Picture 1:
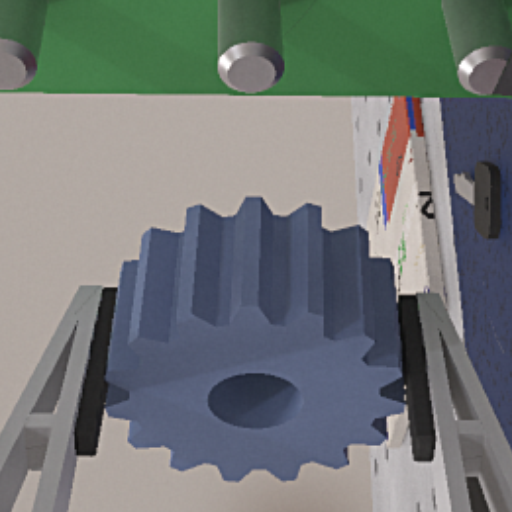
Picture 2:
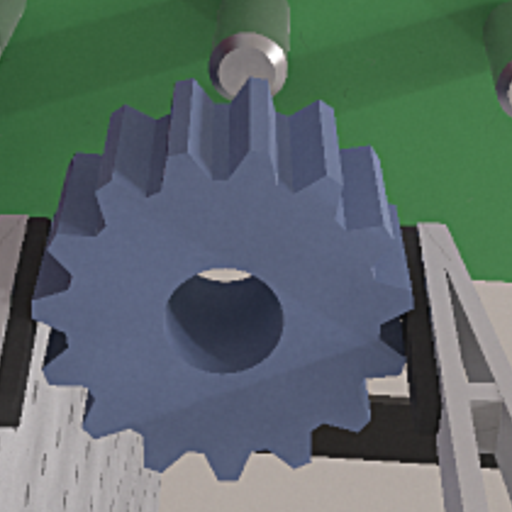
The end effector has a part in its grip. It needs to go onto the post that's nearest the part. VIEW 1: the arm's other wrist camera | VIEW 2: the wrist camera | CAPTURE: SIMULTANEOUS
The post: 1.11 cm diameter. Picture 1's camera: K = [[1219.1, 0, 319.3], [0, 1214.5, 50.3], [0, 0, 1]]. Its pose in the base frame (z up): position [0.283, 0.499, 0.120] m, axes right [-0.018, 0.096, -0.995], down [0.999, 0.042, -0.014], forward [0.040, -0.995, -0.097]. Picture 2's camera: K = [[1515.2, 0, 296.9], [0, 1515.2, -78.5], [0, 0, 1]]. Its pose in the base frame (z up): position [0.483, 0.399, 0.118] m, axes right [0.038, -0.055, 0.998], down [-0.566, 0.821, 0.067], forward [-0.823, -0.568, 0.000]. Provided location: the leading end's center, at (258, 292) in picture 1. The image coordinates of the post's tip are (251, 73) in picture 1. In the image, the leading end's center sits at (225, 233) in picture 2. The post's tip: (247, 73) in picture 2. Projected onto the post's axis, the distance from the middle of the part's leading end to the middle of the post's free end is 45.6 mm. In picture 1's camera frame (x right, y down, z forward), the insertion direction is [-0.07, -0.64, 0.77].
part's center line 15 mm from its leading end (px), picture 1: (255, 384)
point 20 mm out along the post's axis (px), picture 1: (254, 158)
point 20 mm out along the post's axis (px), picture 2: (238, 137)
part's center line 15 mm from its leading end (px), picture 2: (223, 307)
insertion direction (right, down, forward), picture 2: [0.02, -0.31, 0.95]
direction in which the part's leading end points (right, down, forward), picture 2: [-0.03, -0.31, 0.95]
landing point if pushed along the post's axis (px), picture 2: (247, 68)
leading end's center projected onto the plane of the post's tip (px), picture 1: (251, 77)
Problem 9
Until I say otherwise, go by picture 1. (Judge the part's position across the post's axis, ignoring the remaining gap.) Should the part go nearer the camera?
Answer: Yes
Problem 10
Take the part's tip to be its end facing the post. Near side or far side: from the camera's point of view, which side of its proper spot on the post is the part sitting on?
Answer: Far side
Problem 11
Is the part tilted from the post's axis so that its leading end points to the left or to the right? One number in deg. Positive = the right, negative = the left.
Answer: 3
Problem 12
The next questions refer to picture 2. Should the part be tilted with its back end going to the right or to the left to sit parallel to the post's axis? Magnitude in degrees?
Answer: left, 3 degrees
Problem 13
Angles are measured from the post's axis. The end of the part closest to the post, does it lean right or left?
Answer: It leans left.
